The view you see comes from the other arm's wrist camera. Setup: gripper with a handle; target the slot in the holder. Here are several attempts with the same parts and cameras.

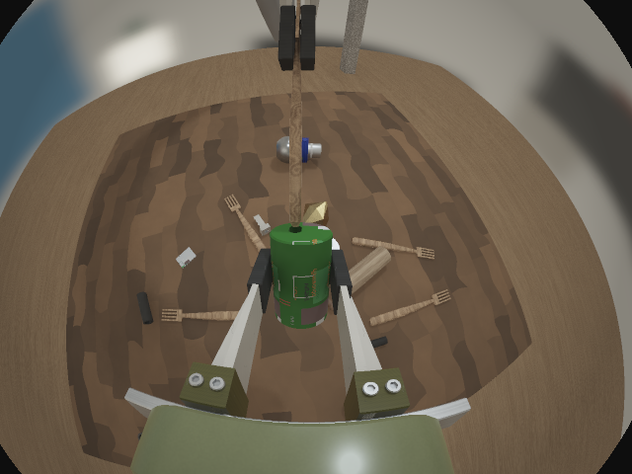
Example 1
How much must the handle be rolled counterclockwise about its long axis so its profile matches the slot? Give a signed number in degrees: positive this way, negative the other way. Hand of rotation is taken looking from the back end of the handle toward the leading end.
0
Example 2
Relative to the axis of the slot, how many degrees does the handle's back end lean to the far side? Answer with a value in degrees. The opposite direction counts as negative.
0
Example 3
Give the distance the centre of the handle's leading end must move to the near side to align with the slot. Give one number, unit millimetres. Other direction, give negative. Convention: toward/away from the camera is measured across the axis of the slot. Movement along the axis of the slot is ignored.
0
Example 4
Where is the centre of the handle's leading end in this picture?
(295, 225)
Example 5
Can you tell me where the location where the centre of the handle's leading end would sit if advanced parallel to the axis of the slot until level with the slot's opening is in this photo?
(295, 229)
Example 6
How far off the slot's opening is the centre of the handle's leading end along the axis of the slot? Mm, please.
3 mm

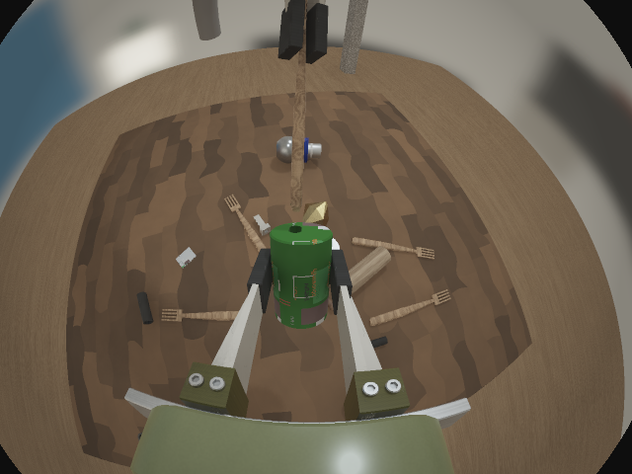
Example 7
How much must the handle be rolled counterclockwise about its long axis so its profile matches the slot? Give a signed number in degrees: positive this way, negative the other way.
0
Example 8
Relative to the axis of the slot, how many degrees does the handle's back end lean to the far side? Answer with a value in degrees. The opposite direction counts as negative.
1
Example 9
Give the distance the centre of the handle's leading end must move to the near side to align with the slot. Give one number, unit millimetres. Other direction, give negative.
3
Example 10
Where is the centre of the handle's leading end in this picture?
(296, 210)
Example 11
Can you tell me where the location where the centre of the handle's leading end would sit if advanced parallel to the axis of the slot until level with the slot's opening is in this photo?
(296, 227)
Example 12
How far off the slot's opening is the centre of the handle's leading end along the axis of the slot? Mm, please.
12 mm

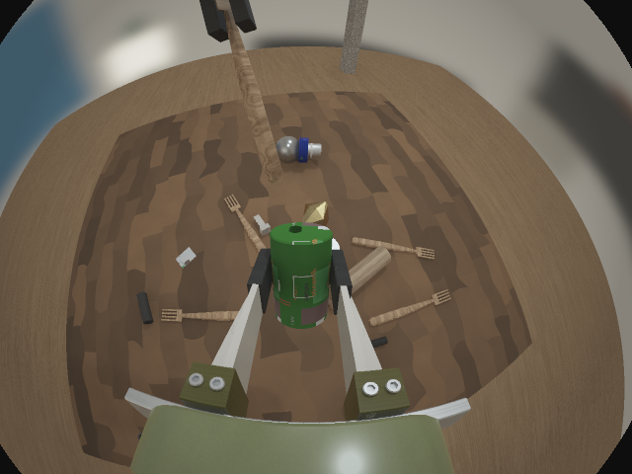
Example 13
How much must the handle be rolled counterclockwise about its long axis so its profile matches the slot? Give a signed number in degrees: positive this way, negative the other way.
27
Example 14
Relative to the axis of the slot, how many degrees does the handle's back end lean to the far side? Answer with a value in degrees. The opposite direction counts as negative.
-10
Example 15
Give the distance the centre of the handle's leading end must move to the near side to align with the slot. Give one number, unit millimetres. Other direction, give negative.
8
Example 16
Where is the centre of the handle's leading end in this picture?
(277, 181)
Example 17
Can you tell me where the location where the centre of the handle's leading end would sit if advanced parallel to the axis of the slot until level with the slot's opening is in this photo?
(278, 225)
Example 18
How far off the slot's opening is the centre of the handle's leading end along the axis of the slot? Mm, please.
31 mm
